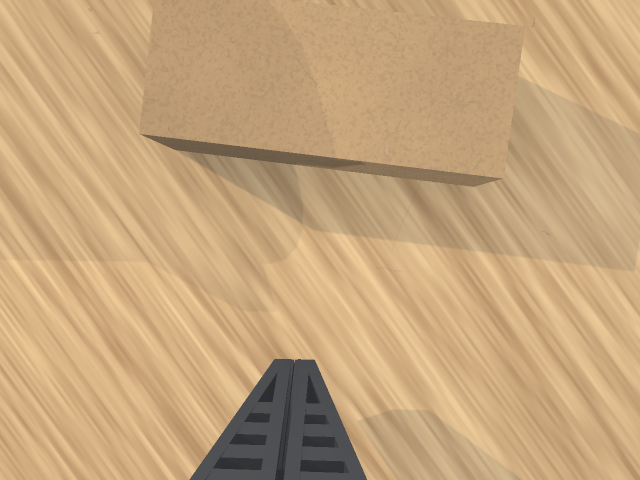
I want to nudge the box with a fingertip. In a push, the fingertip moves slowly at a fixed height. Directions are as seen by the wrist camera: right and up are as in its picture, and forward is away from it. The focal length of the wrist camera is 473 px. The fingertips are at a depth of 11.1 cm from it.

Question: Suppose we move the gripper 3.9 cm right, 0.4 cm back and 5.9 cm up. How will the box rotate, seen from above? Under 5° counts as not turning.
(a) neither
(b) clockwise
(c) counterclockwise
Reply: c

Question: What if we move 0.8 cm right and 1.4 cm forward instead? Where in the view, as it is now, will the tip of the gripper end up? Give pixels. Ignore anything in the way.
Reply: (329, 359)

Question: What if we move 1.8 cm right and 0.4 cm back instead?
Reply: (372, 379)

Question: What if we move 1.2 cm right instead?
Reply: (348, 374)

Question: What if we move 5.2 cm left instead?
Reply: (71, 375)
